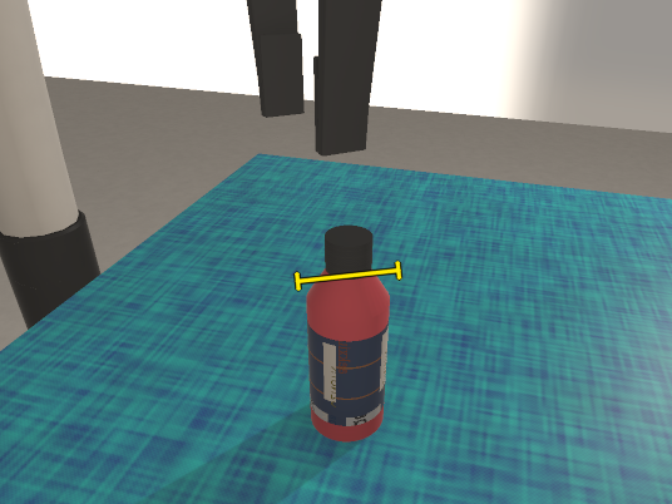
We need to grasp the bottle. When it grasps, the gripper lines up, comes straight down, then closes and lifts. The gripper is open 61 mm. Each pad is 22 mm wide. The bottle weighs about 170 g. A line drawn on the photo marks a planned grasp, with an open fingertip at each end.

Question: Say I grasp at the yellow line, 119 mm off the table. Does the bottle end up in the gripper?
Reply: Yes
